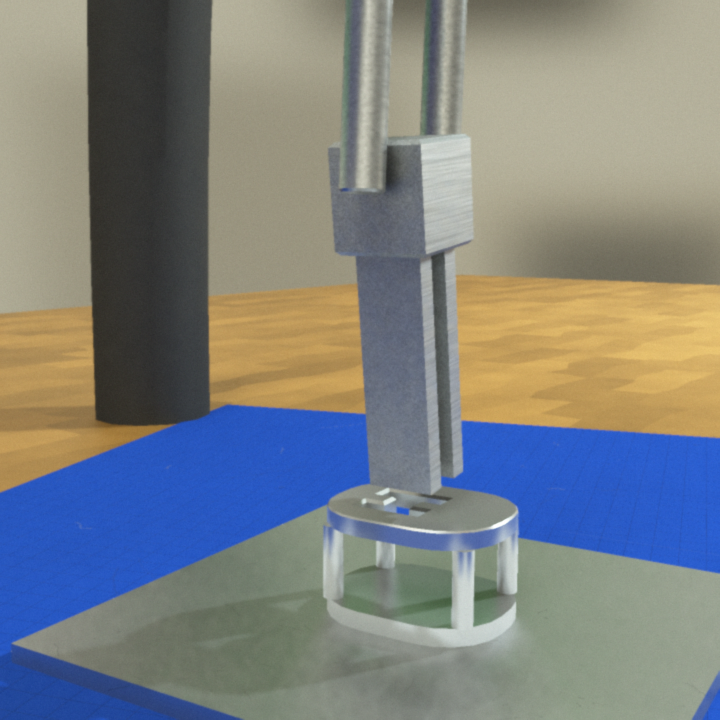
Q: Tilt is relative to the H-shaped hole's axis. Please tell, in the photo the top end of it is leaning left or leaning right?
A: left
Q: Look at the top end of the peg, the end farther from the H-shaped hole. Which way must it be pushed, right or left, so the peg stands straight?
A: Right
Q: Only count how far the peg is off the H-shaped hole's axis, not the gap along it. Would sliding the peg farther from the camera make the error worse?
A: No
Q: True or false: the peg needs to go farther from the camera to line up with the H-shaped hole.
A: True
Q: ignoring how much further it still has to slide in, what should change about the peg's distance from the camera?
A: make it farther
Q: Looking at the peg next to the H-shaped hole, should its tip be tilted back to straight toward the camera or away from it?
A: Its tip should be tilted back toward the camera.
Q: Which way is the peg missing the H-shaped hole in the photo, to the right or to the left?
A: It's missing it to the right.
